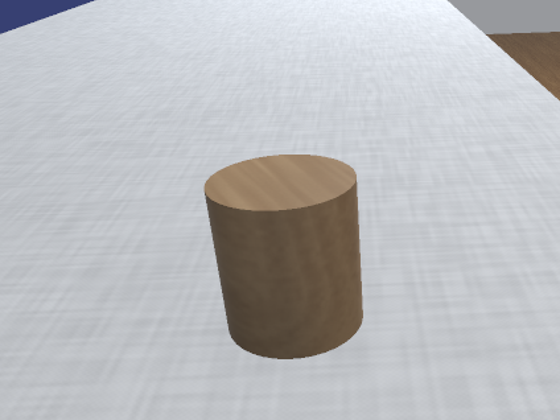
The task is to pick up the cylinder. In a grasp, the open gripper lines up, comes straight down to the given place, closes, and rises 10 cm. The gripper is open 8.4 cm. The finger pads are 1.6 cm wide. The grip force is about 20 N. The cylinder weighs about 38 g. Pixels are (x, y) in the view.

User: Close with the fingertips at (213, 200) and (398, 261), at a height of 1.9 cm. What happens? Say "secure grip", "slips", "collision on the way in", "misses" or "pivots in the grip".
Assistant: slips
